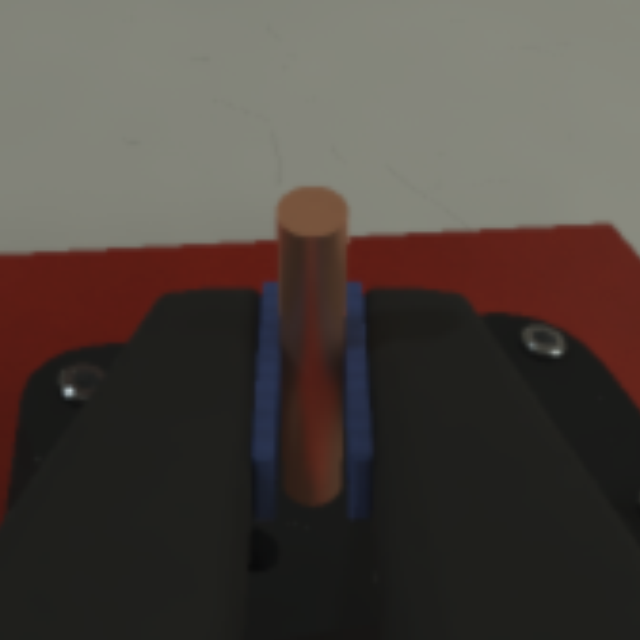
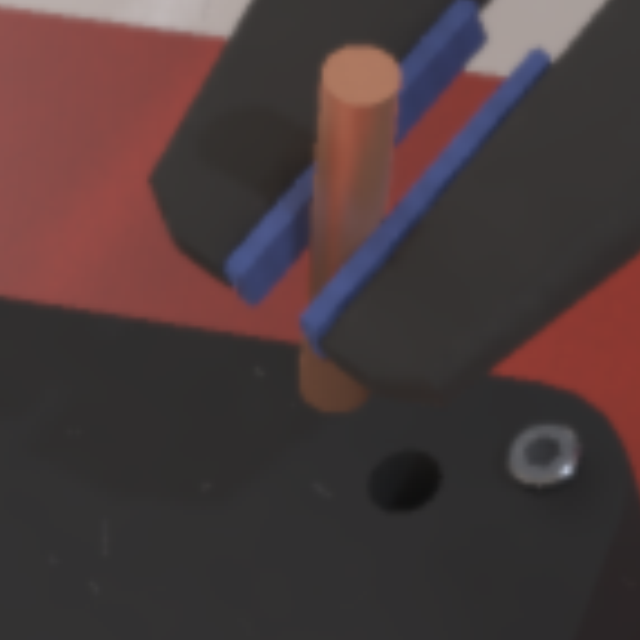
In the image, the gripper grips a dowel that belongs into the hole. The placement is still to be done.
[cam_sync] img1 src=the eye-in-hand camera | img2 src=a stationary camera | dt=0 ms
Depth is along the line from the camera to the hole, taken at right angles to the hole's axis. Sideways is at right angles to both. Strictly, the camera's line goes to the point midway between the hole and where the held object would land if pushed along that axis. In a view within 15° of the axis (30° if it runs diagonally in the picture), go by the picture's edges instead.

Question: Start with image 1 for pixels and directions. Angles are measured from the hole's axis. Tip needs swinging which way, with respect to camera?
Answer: Toward the camera.
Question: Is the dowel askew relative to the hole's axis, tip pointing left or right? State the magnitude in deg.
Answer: 10° right
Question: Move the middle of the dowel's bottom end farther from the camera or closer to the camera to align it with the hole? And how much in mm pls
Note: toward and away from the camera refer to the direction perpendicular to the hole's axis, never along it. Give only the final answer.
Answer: 0.6 mm closer
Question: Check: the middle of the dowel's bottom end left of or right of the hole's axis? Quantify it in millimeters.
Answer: 2.9 mm right
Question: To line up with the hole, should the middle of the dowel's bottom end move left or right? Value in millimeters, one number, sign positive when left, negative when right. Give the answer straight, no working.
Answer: 2.9
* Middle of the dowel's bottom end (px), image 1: (312, 481)
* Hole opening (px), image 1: (250, 549)
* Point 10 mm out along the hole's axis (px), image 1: (278, 451)
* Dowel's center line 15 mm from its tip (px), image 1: (312, 345)
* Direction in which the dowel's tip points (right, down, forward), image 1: [0.00, 0.69, 0.73]
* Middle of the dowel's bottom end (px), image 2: (335, 383)
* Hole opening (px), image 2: (404, 481)
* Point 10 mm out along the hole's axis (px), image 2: (363, 381)
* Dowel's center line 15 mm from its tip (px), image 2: (349, 218)
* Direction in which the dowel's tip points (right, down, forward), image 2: [-0.17, 0.65, 0.74]
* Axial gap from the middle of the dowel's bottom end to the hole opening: 7.7 mm
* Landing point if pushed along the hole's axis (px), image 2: (367, 459)
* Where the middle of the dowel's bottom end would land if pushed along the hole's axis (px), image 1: (289, 554)
